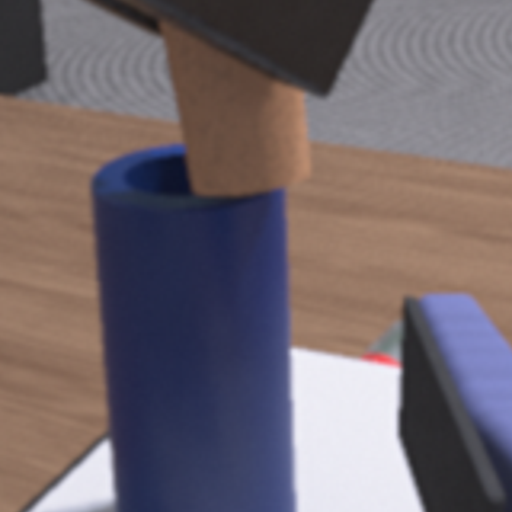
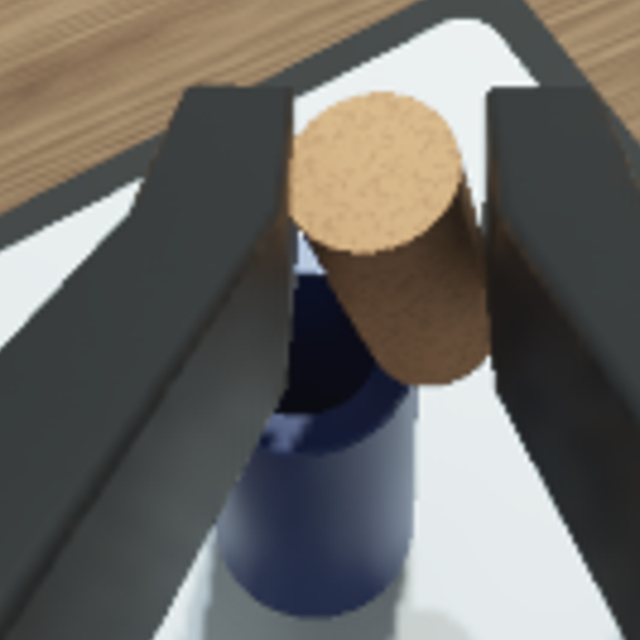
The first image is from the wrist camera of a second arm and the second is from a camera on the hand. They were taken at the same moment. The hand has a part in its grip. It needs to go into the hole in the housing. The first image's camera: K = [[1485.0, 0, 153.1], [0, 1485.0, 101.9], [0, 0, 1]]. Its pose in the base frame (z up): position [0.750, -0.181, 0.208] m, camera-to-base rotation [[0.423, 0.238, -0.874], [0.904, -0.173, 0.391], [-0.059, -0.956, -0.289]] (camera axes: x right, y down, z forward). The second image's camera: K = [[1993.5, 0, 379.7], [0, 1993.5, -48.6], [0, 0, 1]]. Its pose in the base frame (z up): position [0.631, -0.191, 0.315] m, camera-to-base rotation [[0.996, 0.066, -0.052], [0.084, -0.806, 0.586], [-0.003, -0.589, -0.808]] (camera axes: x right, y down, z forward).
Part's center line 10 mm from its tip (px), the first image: (237, 81)
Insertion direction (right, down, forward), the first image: [0.06, 0.96, 0.29]

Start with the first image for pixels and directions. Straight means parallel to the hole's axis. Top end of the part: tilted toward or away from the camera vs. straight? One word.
away

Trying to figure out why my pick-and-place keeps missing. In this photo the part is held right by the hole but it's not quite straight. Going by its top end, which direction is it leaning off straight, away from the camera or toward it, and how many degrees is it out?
Away from the camera, 9.6°
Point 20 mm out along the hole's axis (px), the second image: (291, 232)
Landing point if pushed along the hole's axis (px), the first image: (253, 202)
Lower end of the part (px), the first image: (252, 181)

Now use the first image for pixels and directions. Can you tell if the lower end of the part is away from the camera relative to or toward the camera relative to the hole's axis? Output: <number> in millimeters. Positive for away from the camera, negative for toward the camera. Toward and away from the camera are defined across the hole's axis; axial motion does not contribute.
-9

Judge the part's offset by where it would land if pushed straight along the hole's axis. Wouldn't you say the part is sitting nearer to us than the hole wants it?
Yes

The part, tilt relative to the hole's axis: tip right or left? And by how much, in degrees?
Right, 5.8 deg
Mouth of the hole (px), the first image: (187, 173)
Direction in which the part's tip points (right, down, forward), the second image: [0.20, 0.58, 0.79]
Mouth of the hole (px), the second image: (300, 342)
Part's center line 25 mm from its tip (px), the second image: (376, 183)
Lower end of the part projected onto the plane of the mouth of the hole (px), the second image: (433, 335)
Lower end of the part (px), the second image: (433, 324)

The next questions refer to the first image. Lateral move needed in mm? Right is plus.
-7 mm

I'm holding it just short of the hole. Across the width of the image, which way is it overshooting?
To the right.

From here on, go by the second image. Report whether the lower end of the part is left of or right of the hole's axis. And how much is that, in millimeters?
Right, 12 mm

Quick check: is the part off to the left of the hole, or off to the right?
It's off to the right.
